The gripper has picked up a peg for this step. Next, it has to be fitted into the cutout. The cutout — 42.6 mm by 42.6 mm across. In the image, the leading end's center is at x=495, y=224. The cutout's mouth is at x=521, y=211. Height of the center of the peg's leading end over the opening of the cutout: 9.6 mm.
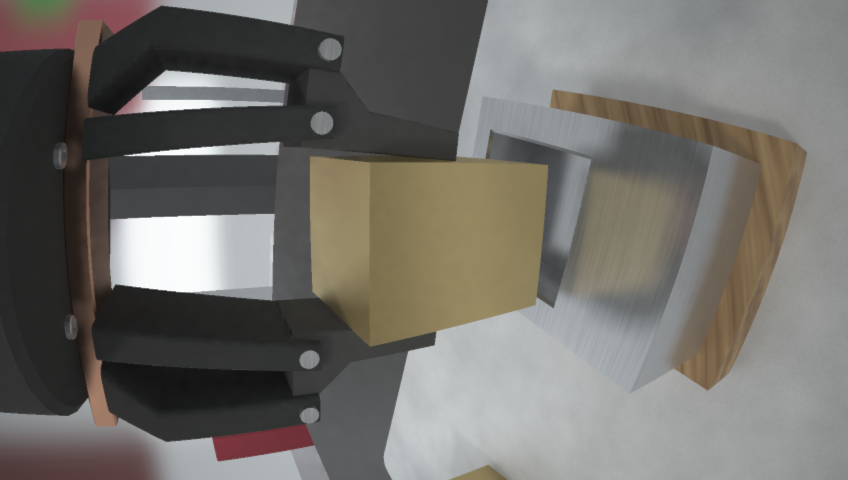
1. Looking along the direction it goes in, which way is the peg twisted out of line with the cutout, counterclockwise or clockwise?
It's twisted 9° counterclockwise out of line.
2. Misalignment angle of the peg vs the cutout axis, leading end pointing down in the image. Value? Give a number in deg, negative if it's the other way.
-3
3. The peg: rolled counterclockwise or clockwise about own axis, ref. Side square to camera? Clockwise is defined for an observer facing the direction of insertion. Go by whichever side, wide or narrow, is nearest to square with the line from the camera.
Clockwise
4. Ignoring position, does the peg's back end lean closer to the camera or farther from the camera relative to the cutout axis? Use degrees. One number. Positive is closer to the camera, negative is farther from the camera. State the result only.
2
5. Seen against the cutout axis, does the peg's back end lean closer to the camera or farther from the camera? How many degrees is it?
Closer, 2°
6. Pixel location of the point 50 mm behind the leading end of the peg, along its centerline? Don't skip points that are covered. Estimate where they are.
x=335, y=240
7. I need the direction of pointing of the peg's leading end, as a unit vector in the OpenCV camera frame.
[0.84, -0.09, 0.53]
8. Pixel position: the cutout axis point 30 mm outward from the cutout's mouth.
x=439, y=211
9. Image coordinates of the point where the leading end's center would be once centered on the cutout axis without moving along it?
x=497, y=211
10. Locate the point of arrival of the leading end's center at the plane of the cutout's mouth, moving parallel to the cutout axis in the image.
x=518, y=224
